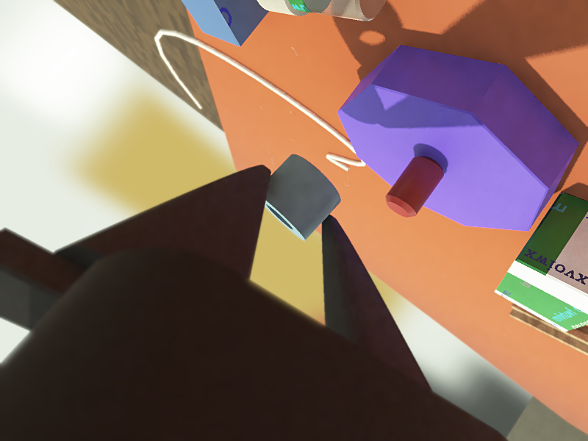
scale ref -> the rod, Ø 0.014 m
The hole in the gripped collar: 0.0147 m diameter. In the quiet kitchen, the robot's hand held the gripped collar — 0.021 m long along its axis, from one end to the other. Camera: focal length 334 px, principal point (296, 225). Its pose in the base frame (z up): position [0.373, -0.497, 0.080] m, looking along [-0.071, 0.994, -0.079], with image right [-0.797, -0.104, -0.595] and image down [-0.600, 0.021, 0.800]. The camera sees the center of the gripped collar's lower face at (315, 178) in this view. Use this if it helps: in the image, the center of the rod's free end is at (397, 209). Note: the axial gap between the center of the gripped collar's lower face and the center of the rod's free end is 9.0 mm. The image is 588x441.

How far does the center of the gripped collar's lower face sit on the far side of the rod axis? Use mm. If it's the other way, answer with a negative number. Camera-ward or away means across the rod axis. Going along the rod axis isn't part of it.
0.2
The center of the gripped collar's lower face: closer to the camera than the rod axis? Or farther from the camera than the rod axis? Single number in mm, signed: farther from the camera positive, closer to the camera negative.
0.2
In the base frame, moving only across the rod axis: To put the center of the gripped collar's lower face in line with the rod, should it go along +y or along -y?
-y
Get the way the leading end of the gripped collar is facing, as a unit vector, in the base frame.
[-0.11, 0.02, -0.99]
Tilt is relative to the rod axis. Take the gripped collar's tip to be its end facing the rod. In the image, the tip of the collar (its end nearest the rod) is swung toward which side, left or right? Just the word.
right
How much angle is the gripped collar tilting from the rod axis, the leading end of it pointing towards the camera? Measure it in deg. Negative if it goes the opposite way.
-2
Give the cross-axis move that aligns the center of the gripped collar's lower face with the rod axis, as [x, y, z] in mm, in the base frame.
[-32.9, -5.6, 0.0]
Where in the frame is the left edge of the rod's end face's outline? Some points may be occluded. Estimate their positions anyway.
(386, 202)
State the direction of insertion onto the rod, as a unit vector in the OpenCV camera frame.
[0.59, -0.80, 0.08]
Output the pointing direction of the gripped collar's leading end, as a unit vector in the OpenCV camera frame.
[0.68, -0.73, 0.10]
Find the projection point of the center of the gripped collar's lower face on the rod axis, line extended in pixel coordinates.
(384, 227)
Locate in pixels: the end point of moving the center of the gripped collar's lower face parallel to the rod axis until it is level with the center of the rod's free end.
(328, 161)
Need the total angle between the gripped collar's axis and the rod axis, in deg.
6 degrees
